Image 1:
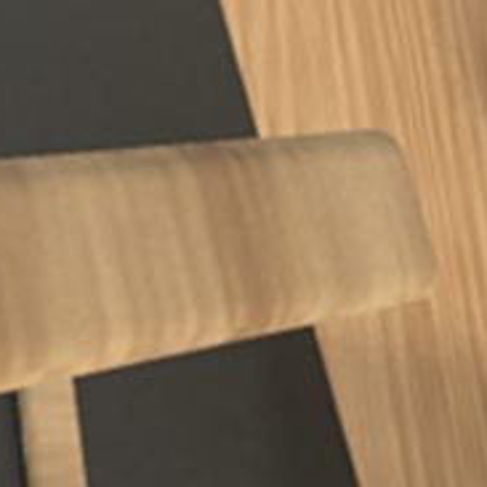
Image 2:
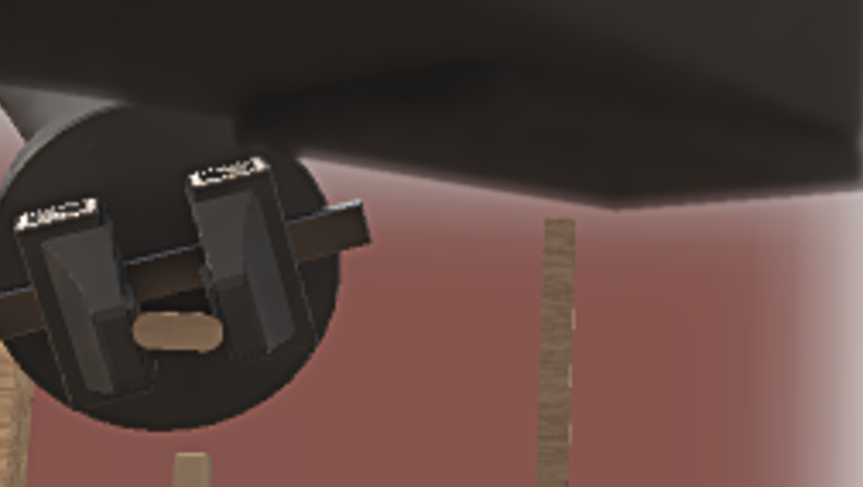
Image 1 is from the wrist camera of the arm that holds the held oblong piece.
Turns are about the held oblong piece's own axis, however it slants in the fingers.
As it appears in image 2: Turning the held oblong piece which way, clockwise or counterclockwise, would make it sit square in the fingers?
counterclockwise

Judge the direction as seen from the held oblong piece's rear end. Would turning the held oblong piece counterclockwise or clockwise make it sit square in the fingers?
clockwise

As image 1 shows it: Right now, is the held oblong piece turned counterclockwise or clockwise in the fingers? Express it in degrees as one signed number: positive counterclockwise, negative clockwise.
19
